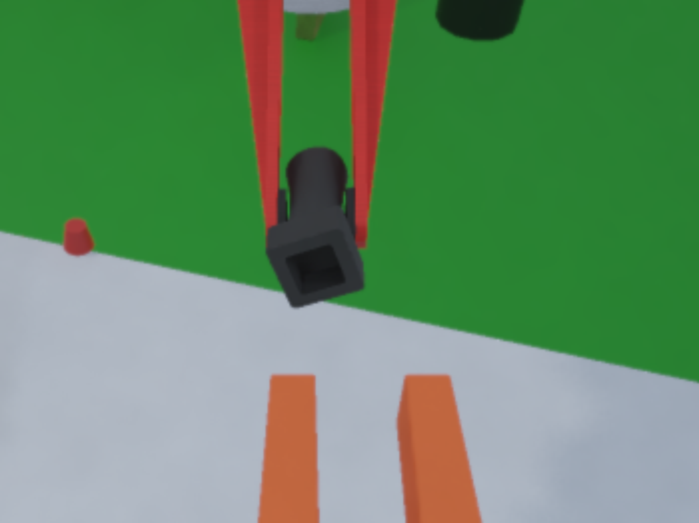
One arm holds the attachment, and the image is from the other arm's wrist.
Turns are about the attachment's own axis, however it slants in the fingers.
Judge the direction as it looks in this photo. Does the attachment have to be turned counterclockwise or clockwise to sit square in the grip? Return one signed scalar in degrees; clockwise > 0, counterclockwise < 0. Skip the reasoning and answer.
+20

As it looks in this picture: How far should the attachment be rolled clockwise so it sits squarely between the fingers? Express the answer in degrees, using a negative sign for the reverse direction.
+20

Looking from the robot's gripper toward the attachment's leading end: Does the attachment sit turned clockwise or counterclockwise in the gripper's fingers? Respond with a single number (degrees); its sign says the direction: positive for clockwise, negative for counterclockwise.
+20
